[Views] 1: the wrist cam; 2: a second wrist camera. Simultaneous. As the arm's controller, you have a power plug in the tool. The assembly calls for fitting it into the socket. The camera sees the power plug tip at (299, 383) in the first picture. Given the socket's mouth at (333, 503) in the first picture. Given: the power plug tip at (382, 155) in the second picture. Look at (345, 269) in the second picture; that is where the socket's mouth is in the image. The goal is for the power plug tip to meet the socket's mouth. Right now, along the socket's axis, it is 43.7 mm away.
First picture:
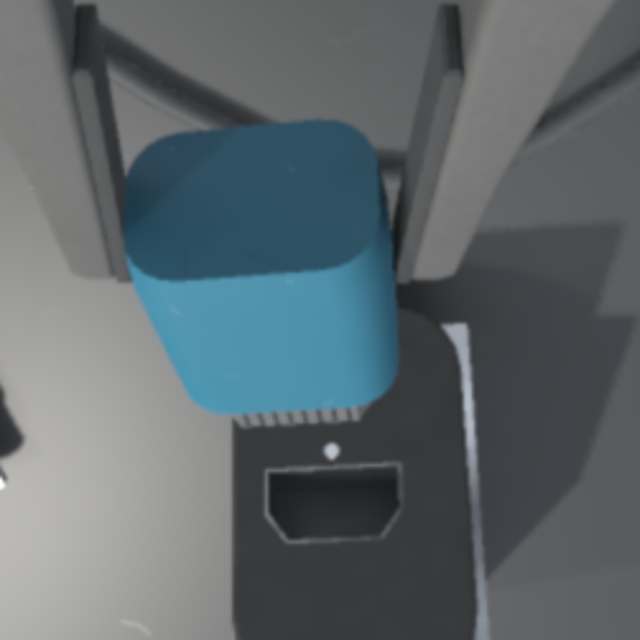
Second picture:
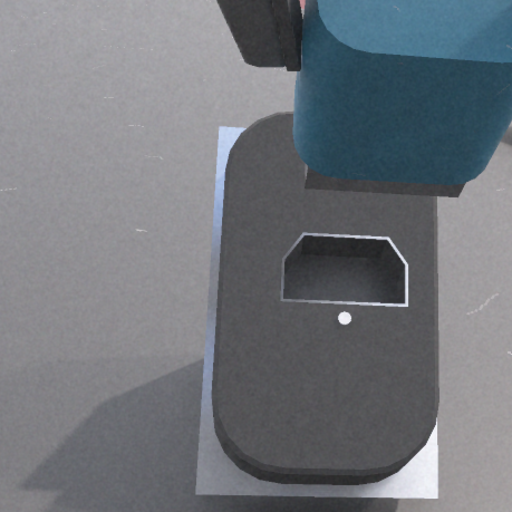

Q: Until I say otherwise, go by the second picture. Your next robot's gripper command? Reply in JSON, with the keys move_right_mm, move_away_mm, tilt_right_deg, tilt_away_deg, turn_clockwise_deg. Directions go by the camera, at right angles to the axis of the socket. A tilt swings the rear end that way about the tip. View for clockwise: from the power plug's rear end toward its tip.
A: {"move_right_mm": 0.0, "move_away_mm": -0.2, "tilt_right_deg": 0, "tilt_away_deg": 0, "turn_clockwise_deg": 0}
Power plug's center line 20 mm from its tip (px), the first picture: (275, 297)
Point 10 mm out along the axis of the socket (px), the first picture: (327, 480)
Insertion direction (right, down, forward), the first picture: [0.15, 0.33, 0.93]
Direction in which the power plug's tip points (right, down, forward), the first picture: [0.15, 0.33, 0.93]
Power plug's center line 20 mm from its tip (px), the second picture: (407, 77)
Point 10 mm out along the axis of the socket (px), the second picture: (352, 248)
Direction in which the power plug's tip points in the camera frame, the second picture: [-0.15, 0.33, 0.93]
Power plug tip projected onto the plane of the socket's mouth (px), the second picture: (346, 268)
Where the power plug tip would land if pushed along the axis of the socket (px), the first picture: (332, 504)
